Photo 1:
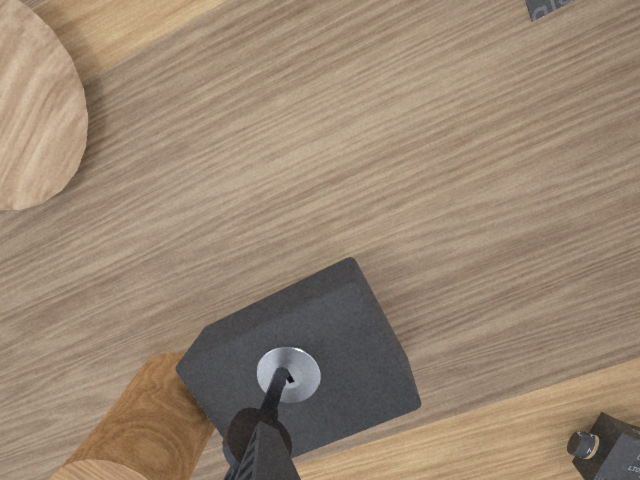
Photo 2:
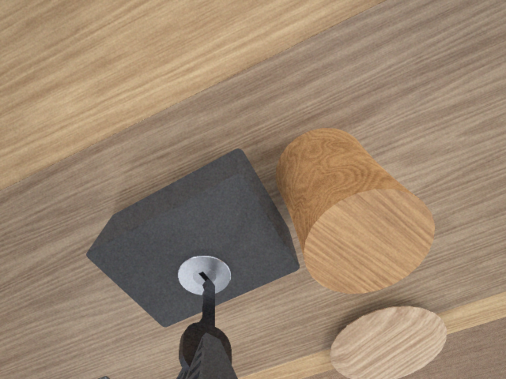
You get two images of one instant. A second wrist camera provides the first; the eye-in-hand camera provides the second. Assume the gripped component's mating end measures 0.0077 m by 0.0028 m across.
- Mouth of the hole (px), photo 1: [288, 376]
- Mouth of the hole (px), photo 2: [204, 276]

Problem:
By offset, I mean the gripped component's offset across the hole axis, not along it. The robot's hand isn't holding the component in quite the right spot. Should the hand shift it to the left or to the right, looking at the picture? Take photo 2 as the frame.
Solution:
It should shift it to the left.

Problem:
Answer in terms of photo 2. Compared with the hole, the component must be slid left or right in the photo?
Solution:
Left
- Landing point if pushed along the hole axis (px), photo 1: [283, 369]
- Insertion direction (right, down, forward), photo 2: [-0.06, -0.46, 0.88]
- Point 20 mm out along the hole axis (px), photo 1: [281, 405]
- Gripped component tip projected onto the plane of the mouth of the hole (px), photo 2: [208, 280]

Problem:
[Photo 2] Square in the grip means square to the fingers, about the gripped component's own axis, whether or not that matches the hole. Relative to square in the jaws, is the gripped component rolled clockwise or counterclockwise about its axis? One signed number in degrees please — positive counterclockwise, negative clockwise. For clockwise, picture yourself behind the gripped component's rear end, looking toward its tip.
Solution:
+3.8

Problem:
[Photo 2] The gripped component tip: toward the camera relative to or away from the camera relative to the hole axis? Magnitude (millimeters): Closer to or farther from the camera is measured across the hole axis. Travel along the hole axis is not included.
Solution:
Away, 3.1 mm

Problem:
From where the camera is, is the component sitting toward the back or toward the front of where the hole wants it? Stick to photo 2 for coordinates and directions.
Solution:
back
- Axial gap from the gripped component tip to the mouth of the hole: 0.5 mm
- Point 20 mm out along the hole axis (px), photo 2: [201, 304]

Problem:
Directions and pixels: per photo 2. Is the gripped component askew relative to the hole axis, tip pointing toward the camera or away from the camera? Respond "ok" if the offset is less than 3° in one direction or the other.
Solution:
ok
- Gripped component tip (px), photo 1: [283, 370]
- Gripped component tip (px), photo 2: [208, 281]
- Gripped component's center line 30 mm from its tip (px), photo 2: [207, 325]

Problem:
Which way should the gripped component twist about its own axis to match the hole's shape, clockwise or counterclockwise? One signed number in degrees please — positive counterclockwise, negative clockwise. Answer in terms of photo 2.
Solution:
-29.5
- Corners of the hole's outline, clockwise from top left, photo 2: [198, 273], [203, 271], [210, 279], [205, 282]
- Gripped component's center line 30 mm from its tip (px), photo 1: [267, 416]
